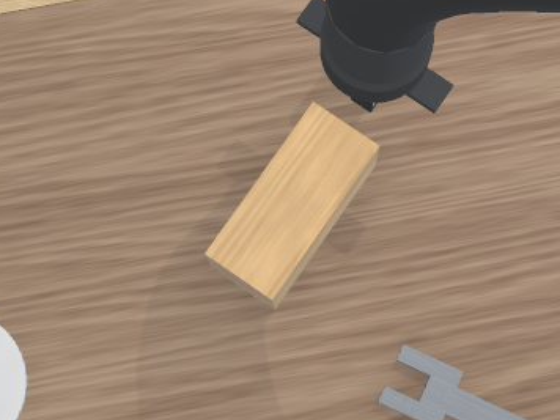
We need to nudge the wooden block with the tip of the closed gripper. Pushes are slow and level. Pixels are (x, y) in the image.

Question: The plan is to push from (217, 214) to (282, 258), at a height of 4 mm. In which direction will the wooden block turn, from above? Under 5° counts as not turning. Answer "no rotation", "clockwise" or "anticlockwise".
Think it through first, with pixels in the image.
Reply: In the image, it goes mostly right.
The center of mass is at (293, 208). Projected to the push's height, it's at (294, 215).
The push's line passes below the center of mass.
Pushing right, below the center of mass, turns it counterclockwise.
Answer: anticlockwise
